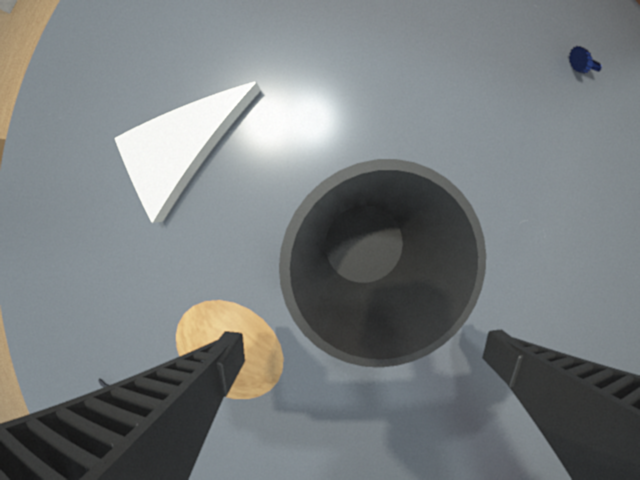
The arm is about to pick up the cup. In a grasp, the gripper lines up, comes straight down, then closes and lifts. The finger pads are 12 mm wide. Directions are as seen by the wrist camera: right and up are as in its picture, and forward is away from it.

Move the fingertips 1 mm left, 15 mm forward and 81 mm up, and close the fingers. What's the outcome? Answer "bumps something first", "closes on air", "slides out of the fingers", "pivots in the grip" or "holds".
slides out of the fingers
